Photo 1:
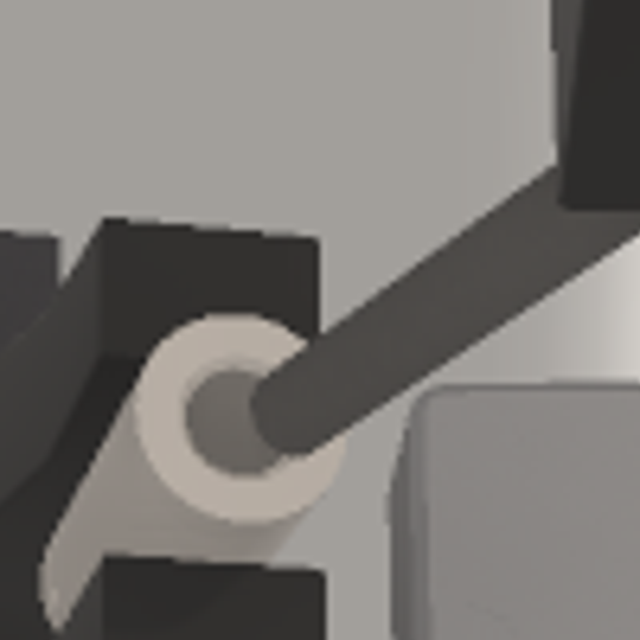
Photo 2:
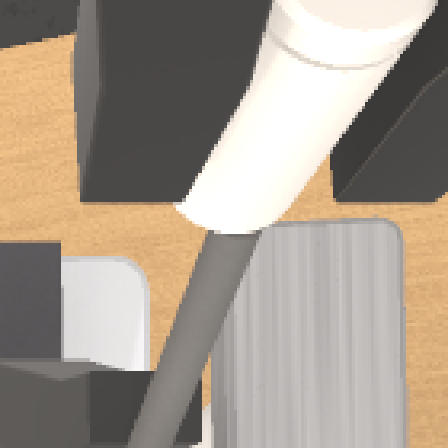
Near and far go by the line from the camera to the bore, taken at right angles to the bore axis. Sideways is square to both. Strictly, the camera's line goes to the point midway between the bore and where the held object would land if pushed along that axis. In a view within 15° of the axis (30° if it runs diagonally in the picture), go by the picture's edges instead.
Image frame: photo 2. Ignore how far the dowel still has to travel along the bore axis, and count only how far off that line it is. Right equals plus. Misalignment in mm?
3 mm
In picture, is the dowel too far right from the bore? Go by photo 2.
Yes
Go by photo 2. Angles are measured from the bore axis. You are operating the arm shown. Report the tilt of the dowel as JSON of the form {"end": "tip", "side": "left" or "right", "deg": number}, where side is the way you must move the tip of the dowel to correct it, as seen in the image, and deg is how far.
{"end": "tip", "side": "right", "deg": 9}
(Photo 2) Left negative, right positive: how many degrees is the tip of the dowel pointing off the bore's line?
-9°
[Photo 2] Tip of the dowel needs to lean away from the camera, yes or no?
No
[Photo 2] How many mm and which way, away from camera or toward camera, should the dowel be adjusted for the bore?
2 mm toward the camera.
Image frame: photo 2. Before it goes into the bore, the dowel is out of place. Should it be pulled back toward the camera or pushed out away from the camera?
Pulled back
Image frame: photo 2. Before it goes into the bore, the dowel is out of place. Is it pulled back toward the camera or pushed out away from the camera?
Pushed out
